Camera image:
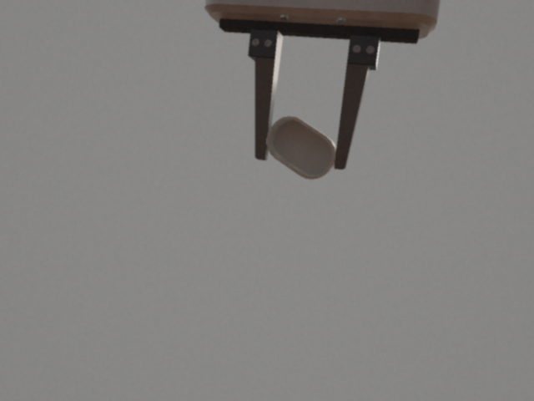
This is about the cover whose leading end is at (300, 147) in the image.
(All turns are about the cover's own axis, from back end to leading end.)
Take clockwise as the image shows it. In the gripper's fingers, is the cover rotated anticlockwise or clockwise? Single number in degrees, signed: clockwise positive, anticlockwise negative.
27

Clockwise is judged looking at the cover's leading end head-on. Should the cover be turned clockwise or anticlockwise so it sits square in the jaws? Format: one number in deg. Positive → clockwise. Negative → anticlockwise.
-27
